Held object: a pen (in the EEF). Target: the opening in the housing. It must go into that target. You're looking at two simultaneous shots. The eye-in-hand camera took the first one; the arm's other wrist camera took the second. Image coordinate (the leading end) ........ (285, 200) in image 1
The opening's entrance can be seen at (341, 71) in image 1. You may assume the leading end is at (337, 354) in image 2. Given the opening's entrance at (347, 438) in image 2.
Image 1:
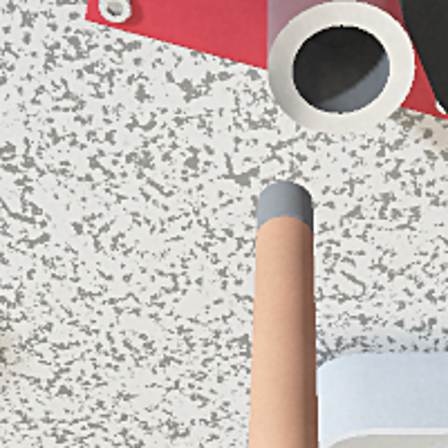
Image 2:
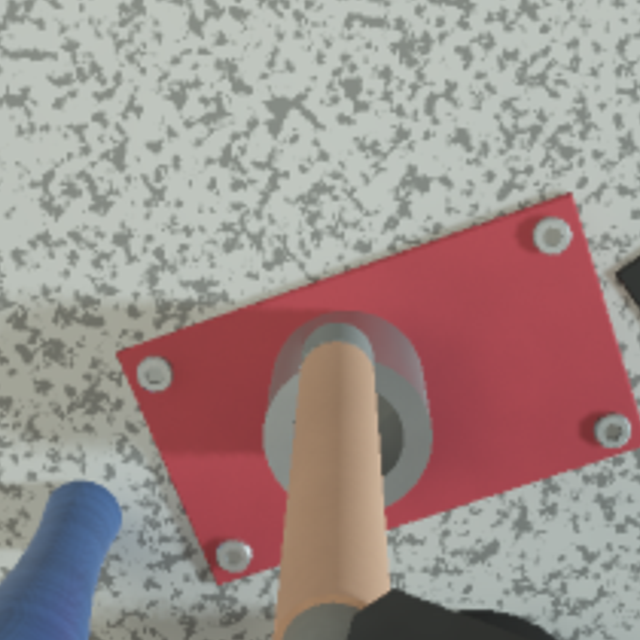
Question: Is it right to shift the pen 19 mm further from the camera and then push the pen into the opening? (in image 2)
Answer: Yes. It's already straight, so go ahead.
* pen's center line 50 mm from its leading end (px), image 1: (283, 411)
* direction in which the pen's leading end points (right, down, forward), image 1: [0.00, -0.73, 0.69]
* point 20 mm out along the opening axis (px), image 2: (347, 487)
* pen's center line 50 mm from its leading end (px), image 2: (335, 485)
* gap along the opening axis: 17 mm
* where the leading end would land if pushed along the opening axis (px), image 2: (338, 321)
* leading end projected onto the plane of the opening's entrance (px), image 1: (284, 146)

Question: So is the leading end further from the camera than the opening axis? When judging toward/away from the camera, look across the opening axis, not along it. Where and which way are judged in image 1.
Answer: yes

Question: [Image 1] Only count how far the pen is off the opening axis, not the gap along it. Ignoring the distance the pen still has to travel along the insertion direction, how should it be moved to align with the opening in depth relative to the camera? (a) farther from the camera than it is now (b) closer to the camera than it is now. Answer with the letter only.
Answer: b
